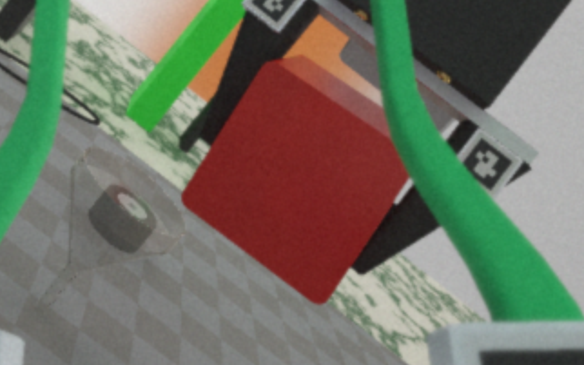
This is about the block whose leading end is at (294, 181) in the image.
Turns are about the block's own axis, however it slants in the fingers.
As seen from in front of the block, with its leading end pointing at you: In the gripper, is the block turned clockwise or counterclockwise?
counterclockwise
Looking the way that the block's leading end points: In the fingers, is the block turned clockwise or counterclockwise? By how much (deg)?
clockwise, 5 degrees
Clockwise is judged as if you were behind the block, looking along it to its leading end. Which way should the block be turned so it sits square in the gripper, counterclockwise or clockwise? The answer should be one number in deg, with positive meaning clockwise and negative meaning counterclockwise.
-5
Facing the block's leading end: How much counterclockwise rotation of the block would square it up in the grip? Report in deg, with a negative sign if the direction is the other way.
-5
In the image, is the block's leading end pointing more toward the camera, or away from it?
toward
